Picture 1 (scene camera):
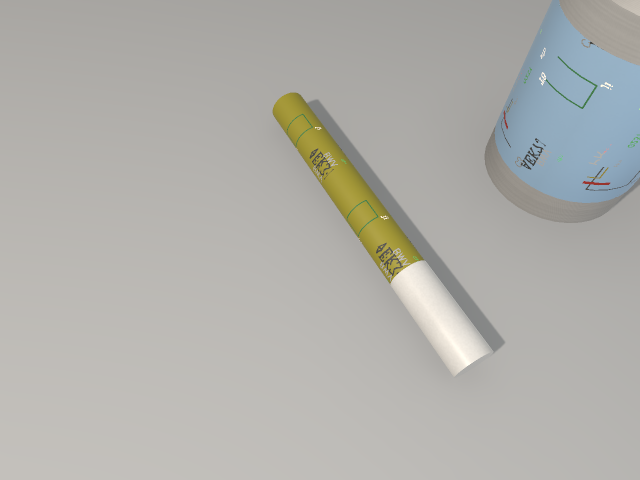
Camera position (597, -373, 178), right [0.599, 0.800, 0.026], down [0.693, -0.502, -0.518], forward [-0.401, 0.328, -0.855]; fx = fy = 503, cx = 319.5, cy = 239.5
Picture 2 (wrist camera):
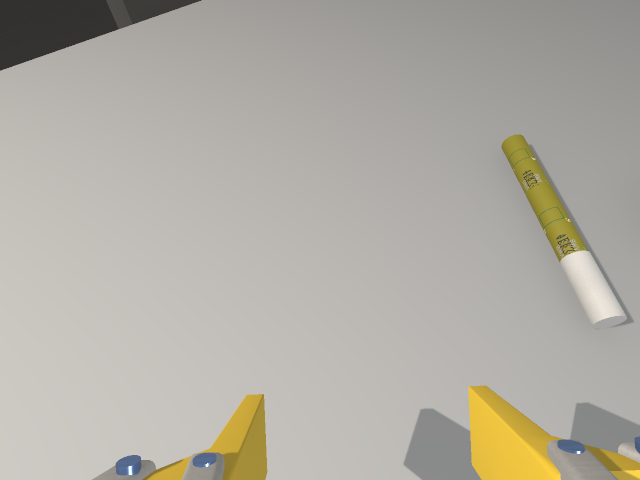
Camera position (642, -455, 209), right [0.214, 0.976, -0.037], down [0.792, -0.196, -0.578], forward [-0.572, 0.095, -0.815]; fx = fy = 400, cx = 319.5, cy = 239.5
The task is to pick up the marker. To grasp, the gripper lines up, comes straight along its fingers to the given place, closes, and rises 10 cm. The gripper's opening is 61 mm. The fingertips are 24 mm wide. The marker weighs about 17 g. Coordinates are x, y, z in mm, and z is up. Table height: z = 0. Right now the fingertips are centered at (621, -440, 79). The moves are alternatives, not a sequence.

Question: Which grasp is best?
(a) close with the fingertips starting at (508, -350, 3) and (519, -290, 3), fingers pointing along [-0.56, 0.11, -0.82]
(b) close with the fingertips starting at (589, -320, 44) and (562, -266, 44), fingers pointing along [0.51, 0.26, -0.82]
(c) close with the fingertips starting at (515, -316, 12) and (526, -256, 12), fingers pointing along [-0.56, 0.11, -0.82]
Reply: (c)
